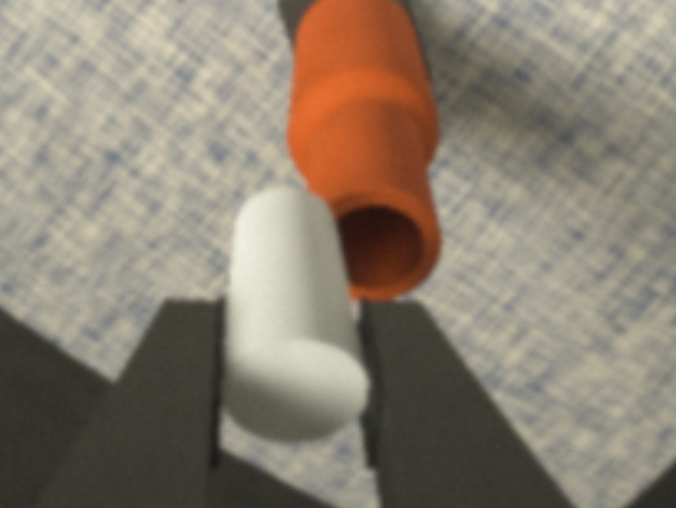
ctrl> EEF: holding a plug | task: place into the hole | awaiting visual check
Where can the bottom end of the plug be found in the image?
(285, 228)
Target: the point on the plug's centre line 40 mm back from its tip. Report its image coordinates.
(294, 389)
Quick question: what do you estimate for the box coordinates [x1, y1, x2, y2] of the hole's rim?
[321, 204, 424, 289]
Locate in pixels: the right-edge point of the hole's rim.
(424, 246)
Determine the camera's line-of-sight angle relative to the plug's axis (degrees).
31 deg
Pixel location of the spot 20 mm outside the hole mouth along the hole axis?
(378, 310)
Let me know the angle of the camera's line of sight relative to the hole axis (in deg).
30 deg
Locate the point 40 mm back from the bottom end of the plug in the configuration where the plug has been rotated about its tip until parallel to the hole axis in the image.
(270, 377)
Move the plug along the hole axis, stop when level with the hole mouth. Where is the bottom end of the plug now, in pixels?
(288, 198)
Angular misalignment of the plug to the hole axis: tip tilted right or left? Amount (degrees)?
left, 4 deg
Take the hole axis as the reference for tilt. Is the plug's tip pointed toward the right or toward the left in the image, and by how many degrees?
Toward the left, 4°
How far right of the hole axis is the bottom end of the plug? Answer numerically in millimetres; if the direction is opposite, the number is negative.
-14.0
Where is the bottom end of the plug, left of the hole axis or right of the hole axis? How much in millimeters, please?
left, 14.0 mm
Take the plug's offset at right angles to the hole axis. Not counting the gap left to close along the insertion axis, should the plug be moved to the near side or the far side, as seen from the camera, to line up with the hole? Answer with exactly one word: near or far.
far
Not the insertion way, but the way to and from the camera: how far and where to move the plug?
10.0 mm farther from the camera
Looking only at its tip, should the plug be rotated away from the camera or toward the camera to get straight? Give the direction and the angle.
Away from the camera, 3°
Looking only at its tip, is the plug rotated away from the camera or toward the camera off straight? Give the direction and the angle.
Toward the camera, 3°
